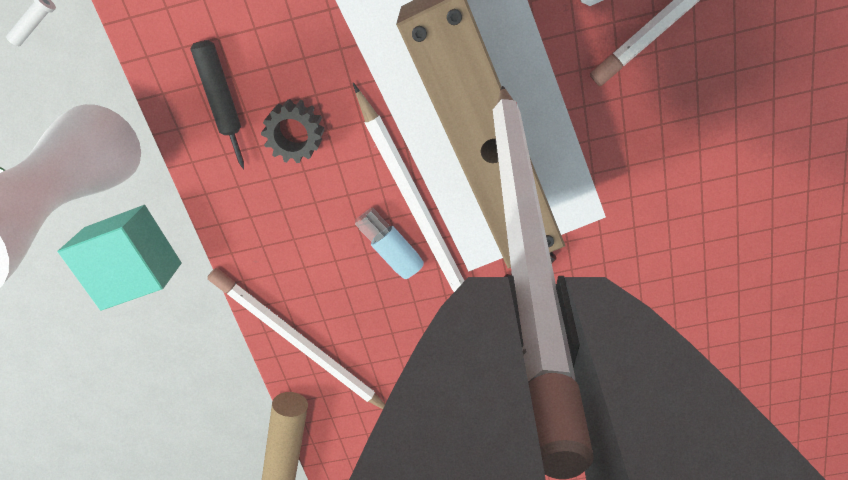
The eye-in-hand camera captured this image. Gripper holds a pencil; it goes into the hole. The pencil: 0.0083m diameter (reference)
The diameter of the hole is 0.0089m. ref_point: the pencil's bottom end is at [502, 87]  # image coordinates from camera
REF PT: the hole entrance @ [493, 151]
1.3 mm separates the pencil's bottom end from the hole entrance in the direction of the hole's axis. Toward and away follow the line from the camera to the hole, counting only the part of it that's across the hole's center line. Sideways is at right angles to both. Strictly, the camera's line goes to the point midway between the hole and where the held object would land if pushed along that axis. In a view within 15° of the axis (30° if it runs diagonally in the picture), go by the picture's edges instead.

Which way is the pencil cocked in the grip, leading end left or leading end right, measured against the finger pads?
Right
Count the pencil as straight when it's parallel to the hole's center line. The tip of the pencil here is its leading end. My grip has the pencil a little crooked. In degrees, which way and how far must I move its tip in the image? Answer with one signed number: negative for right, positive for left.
5°
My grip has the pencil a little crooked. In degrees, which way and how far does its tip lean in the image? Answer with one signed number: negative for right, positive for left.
-5°
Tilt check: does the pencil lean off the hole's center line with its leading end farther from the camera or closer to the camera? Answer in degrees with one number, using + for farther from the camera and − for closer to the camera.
-6
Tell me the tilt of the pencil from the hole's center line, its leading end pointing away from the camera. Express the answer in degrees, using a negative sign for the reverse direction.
-6
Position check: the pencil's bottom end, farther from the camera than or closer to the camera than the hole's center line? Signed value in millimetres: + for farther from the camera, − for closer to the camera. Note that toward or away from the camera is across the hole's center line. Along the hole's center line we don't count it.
-19.6
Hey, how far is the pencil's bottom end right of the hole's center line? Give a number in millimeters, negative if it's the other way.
10.3
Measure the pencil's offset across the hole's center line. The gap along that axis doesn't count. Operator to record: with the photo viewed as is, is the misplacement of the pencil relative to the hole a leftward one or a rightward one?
Rightward
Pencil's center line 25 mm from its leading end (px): [507, 118]
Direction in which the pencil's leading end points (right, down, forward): [0.04, -0.57, 0.82]
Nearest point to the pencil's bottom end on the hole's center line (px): [493, 152]
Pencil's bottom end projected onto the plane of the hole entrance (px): [502, 86]
